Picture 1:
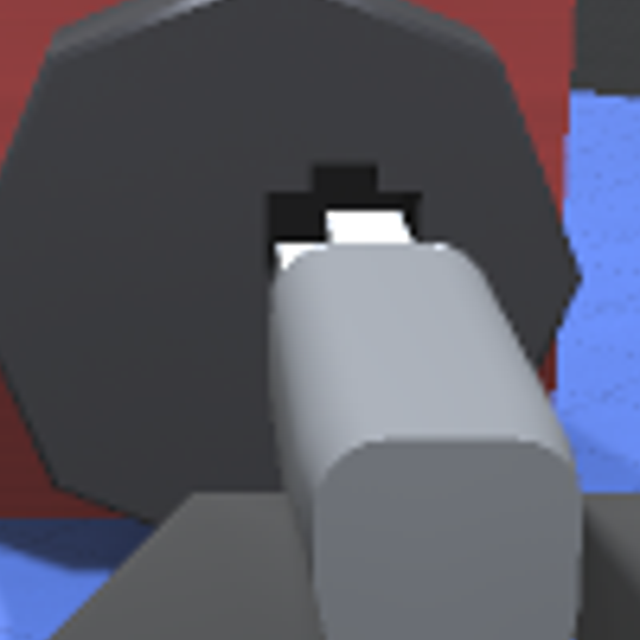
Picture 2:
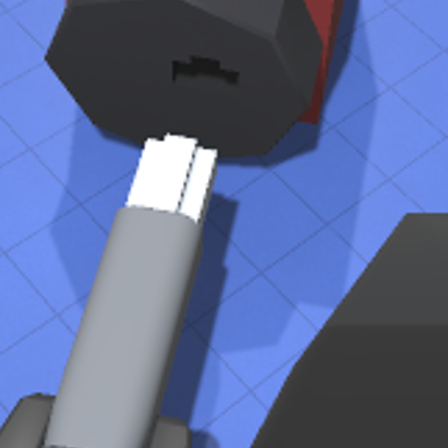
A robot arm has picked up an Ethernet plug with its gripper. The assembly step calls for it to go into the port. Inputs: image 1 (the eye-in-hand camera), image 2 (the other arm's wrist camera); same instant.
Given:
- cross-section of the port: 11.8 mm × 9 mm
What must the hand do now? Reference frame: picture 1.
It's lined up and straight, so push it straight in.
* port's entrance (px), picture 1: (342, 234)
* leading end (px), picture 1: (360, 288)
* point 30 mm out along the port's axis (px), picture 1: (374, 336)
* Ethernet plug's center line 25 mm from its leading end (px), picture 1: (391, 389)
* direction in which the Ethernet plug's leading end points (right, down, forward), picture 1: [0.00, -0.30, 0.95]
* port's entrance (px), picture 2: (205, 78)
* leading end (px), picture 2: (182, 155)
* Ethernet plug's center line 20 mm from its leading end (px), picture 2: (152, 256)
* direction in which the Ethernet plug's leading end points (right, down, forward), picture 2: [0.15, -0.81, 0.56]
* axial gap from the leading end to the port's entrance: 17 mm
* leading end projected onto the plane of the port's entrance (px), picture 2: (205, 78)
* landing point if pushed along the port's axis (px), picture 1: (343, 234)

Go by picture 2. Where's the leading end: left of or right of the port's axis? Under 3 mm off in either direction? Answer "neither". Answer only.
neither
